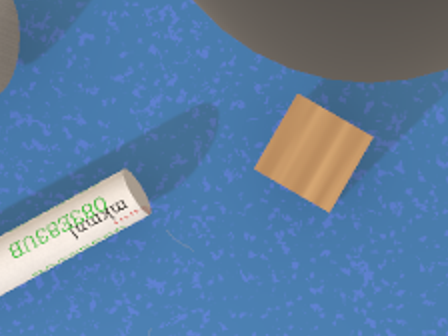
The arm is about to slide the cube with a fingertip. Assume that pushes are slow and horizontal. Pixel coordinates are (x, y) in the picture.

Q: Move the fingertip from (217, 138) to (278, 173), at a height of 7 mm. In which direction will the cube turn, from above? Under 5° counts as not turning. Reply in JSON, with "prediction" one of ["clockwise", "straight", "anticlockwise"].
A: {"prediction": "anticlockwise"}

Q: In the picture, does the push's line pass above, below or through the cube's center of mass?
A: Below it

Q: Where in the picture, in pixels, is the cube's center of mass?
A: (315, 154)

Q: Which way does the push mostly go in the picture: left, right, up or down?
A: right
